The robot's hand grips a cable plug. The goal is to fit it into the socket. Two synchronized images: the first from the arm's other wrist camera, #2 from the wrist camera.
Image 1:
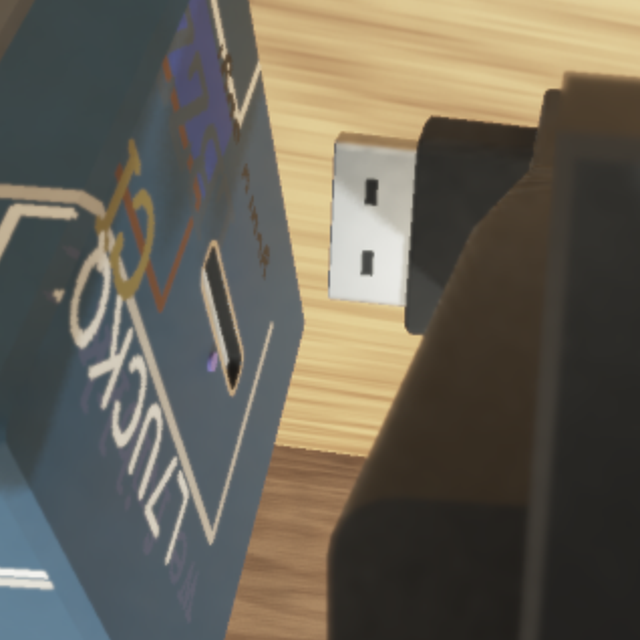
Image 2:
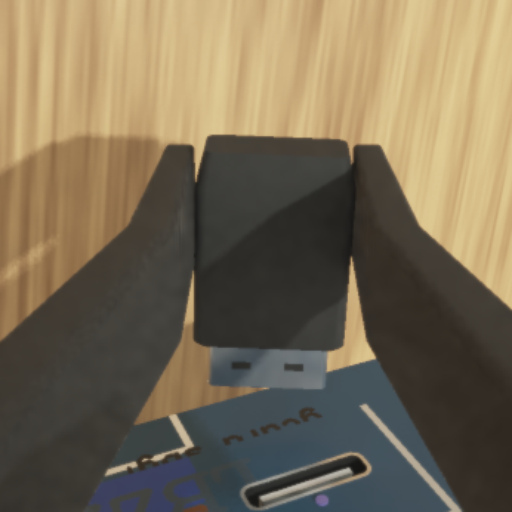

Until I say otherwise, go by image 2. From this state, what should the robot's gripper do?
Swing the cable plug's back end 2° left, pivoting on its tip. Roll it 25° counterclockwise, as seen from its back end. Shift the cable plug 0.0069 m right and 0.0144 m toward the camera. Then guide it straight in.
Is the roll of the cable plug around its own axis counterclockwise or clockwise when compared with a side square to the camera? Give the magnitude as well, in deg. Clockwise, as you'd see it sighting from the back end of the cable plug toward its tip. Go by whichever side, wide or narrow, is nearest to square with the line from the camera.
Counterclockwise, 1°
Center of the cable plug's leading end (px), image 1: [333, 216]
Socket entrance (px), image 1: [223, 321]
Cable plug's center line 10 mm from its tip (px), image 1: [420, 225]
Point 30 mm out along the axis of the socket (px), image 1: [504, 342]
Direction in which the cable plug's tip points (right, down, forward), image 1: [-0.99, -0.11, -0.06]
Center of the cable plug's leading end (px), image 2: [266, 381]
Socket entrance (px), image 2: [307, 480]
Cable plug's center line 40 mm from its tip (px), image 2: [276, 165]
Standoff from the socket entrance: 0.0087 m
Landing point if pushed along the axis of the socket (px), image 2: [266, 423]
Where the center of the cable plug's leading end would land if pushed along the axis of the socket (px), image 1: [258, 210]
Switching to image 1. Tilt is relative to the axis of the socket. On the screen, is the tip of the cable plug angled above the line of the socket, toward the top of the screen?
Yes
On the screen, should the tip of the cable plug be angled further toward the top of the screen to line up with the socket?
No
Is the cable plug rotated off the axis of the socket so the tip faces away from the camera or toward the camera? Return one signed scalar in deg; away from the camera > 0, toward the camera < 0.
-2
